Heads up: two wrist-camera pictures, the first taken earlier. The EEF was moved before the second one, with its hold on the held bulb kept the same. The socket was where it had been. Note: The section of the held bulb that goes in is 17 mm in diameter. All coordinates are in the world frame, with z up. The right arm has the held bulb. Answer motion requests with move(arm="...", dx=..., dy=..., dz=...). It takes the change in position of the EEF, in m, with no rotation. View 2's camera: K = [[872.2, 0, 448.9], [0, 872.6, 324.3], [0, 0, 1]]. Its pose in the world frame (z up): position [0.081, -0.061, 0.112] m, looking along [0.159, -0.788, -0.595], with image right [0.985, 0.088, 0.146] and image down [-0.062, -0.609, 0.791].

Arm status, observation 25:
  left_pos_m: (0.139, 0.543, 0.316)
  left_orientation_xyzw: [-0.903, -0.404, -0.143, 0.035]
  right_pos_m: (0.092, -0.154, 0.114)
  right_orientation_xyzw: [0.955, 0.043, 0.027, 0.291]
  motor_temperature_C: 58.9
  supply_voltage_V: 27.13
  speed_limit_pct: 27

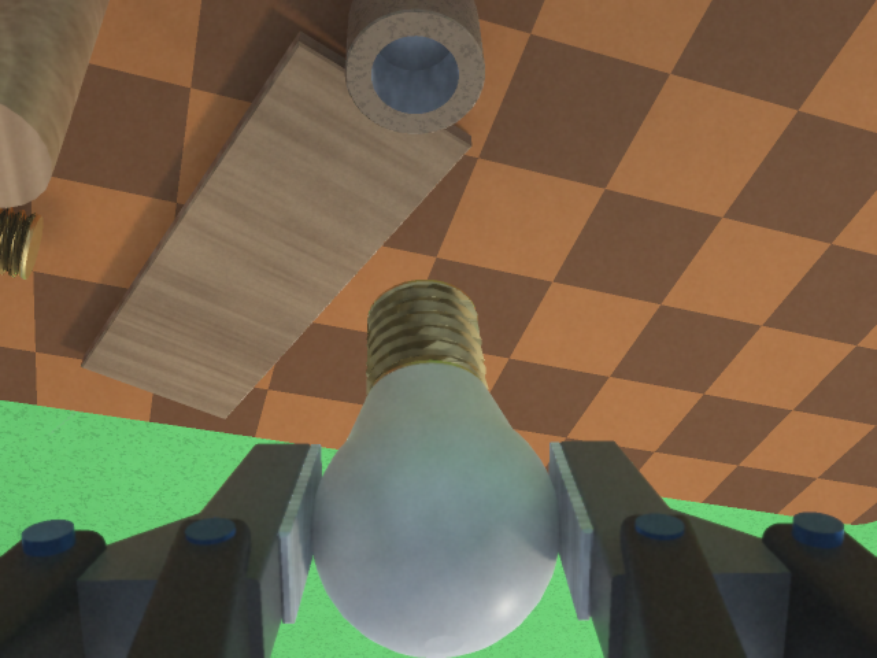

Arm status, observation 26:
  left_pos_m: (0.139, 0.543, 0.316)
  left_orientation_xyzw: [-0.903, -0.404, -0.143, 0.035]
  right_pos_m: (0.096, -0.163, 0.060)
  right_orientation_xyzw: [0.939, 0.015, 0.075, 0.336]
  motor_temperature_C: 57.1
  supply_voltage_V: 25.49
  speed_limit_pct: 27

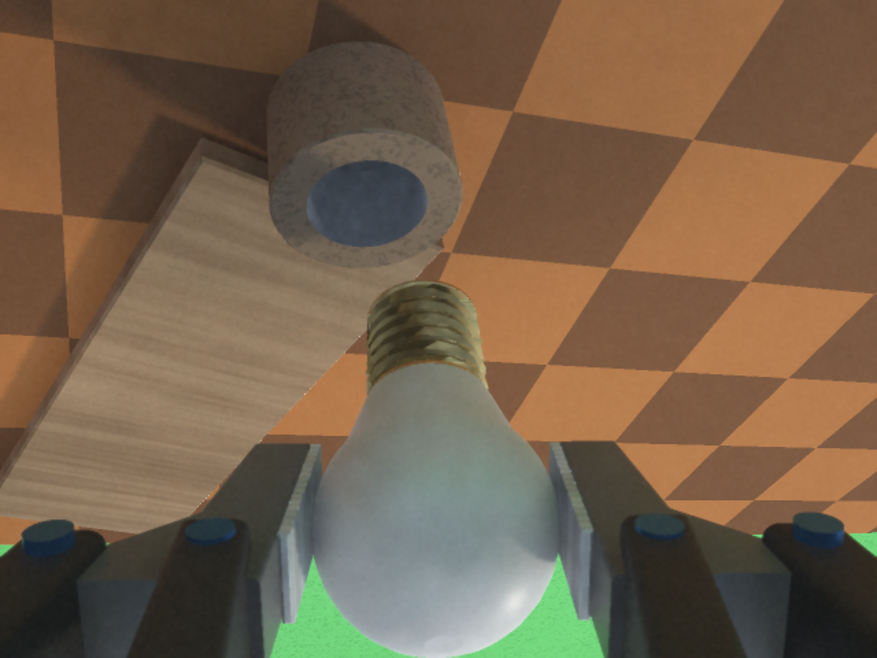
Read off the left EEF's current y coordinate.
0.543 m

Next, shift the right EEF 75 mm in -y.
move(arm="right", dx=0.000, dy=-0.075, dz=0.000)
